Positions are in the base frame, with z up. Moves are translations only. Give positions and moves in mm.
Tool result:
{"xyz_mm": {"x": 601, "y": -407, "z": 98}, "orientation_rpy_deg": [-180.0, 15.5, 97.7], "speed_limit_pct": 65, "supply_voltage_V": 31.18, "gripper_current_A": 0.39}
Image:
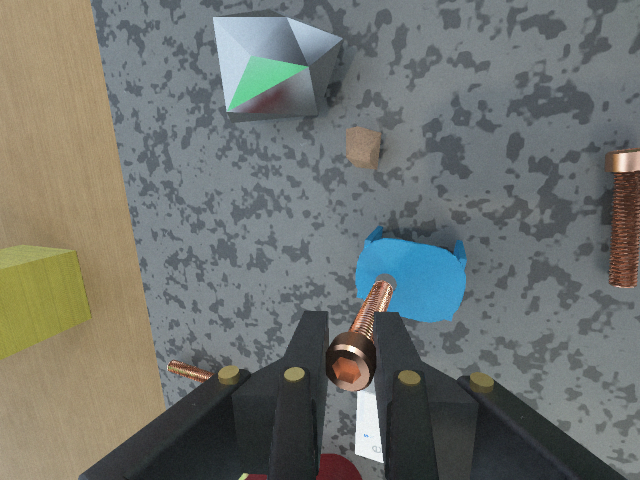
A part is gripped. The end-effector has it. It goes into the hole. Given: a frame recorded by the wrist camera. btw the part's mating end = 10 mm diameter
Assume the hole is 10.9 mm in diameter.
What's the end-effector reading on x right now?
601
